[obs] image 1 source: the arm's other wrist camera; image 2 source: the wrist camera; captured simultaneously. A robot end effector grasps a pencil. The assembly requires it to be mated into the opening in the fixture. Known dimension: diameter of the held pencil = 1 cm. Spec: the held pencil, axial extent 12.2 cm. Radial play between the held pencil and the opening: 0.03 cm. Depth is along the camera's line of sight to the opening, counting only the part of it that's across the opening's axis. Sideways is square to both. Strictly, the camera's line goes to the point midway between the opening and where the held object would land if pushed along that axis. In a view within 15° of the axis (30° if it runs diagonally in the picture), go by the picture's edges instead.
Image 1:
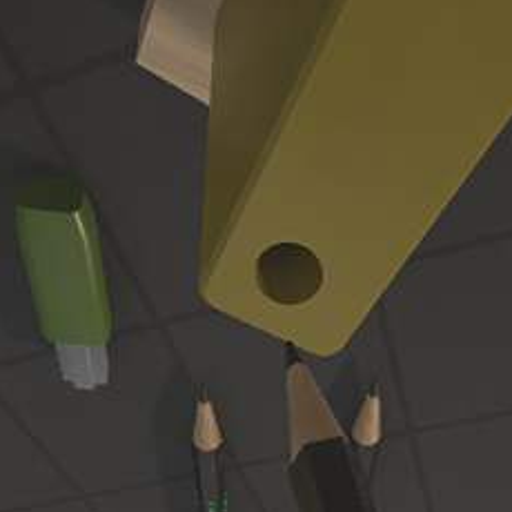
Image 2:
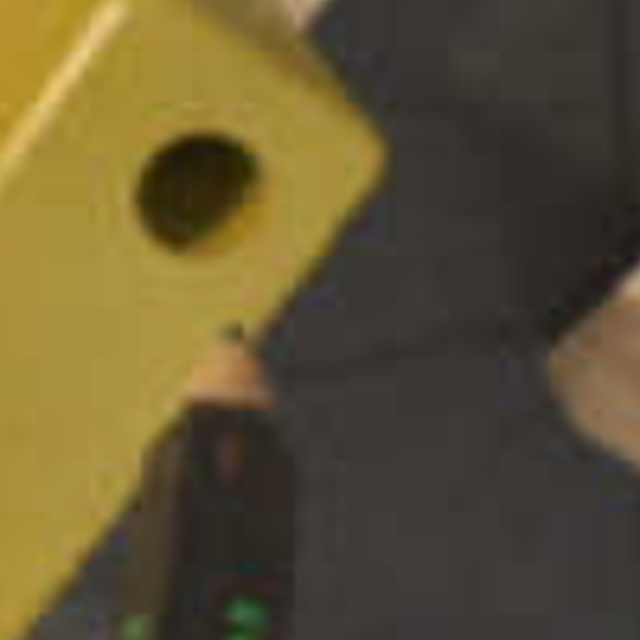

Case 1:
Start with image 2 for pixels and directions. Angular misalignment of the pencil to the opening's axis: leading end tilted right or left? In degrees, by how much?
right, 12°

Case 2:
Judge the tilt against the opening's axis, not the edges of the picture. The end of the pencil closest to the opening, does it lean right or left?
It leans right.

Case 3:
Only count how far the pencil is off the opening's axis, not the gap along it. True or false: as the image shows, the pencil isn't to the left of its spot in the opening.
False

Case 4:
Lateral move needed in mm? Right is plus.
2.3 mm

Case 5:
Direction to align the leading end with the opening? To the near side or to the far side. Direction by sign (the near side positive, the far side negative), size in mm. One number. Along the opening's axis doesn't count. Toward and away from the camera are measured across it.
3.0
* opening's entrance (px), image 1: [288, 274]
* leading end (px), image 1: [288, 343]
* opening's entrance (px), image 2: [202, 196]
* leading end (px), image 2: [235, 330]
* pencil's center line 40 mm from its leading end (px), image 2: [205, 611]
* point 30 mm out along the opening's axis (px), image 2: [287, 360]
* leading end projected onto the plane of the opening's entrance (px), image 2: [192, 240]
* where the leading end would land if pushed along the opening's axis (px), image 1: [290, 252]

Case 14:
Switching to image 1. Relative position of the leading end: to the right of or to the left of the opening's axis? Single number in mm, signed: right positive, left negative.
0.2
